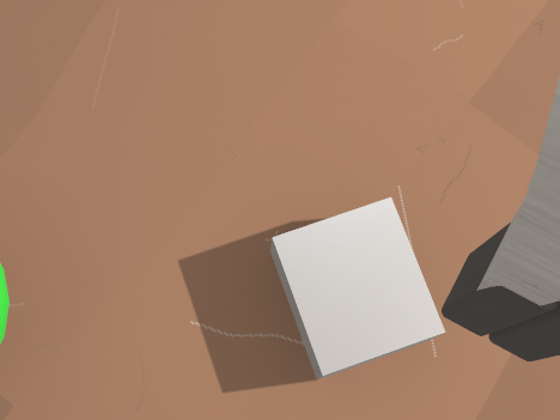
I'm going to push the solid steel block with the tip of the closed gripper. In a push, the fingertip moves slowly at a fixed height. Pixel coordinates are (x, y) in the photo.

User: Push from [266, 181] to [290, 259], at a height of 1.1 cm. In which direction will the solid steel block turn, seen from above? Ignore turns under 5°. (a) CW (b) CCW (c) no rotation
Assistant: b
